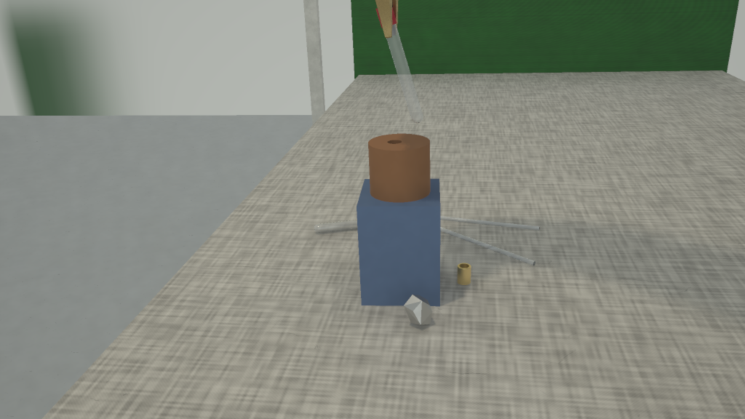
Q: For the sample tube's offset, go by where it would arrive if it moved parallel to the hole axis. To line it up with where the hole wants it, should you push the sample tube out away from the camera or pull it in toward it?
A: Push out

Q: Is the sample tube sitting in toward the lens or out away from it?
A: in

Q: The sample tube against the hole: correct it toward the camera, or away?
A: away

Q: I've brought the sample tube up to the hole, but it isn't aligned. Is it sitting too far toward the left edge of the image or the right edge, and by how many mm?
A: The right edge, 20 mm

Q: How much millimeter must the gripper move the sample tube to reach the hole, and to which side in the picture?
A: 20 mm to the left

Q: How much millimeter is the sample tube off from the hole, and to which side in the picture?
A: 20 mm to the right

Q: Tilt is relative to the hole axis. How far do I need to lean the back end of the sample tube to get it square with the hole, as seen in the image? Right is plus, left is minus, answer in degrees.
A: 16.0°
